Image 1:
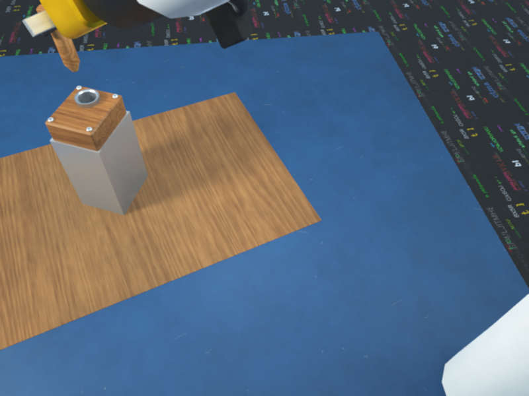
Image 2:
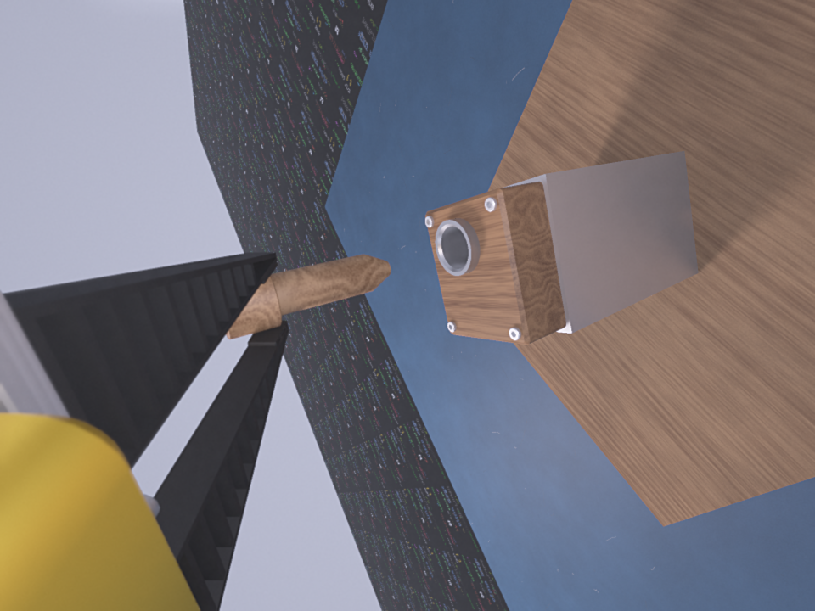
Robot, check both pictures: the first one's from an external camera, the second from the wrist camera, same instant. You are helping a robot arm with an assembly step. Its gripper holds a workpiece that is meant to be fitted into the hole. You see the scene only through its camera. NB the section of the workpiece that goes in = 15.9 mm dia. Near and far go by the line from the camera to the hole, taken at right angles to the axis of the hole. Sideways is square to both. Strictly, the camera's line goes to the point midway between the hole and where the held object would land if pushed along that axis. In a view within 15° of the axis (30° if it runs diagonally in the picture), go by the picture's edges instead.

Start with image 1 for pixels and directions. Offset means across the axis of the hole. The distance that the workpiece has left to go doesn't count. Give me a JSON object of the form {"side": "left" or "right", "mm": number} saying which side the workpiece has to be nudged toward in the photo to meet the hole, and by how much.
{"side": "right", "mm": 1.6}
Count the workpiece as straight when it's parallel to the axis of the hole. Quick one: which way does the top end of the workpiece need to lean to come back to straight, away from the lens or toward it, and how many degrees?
Toward the lens, 2°
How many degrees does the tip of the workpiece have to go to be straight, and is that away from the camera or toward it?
2°, away from the camera
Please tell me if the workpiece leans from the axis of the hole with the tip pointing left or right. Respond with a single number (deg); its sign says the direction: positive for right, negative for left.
1
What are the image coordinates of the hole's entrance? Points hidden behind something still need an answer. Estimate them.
x=86, y=96
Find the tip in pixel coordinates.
x=75, y=70
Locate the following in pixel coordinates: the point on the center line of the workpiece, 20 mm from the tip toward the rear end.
x=68, y=53
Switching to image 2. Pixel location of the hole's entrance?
x=452, y=248
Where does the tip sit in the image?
x=387, y=268
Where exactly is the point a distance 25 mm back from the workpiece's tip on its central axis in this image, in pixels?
x=332, y=281
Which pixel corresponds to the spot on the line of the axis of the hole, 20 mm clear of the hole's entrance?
x=417, y=257
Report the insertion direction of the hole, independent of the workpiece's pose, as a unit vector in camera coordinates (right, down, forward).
[0.83, -0.27, 0.48]
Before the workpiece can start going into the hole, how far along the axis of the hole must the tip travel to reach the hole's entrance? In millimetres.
35.1 mm
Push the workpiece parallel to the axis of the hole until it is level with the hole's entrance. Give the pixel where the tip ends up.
x=451, y=251
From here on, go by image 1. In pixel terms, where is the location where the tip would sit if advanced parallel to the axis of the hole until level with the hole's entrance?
x=85, y=97
